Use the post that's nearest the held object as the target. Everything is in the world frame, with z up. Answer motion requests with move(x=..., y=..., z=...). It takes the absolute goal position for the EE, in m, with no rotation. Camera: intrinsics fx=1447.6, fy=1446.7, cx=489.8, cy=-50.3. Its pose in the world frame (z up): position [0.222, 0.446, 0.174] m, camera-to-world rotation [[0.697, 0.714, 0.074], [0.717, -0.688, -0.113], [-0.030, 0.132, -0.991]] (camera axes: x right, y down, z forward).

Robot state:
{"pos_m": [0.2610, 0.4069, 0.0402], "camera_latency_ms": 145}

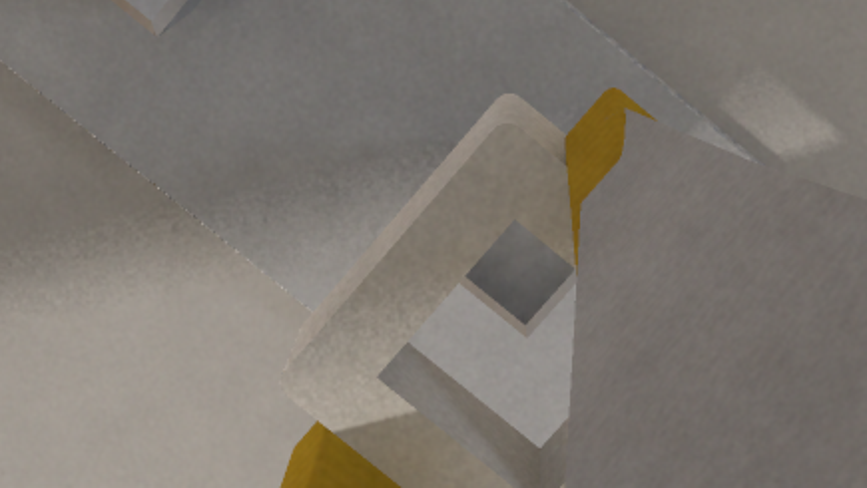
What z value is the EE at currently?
0.0402
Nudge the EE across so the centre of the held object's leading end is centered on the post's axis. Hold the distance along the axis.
move(x=0.2598, y=0.4068, z=0.0402)
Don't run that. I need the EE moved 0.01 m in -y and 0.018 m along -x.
move(x=0.2430, y=0.3969, z=0.0402)
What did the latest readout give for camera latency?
145 ms
